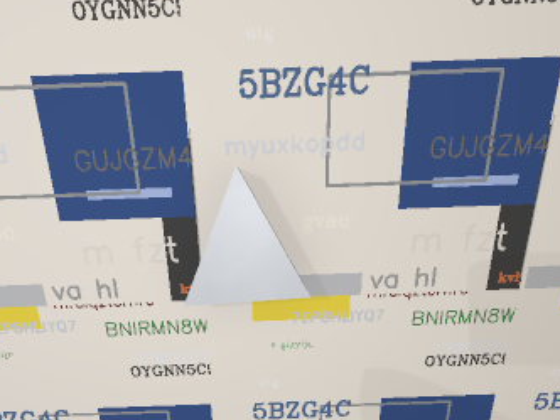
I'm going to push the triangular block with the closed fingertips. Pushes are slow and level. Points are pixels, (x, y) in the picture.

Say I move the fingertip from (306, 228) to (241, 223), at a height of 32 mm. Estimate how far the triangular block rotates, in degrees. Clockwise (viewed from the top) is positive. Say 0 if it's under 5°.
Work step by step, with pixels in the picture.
In the picture, it goes mostly left.
The center of mass is at (244, 254).
The push's line passes above the center of mass.
Pushing left, above the center of mass, turns it counterclockwise.
Answer: -25
